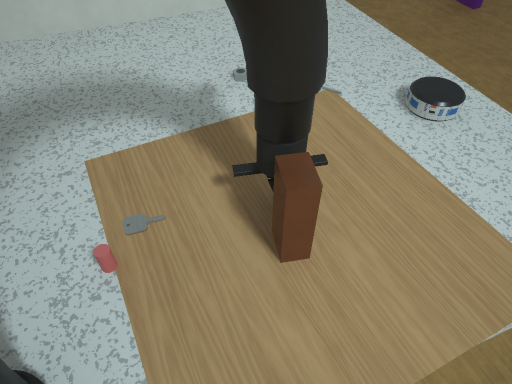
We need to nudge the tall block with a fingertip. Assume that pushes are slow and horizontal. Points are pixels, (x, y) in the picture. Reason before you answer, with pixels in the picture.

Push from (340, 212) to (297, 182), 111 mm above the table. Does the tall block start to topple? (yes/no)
Center of mass: (293, 210)
The push is 111 mm up, and the edge of the base is 27 mm past the center of mass.
Tipping takes table friction over about 0.2, and most tables have more.
Answer: yes
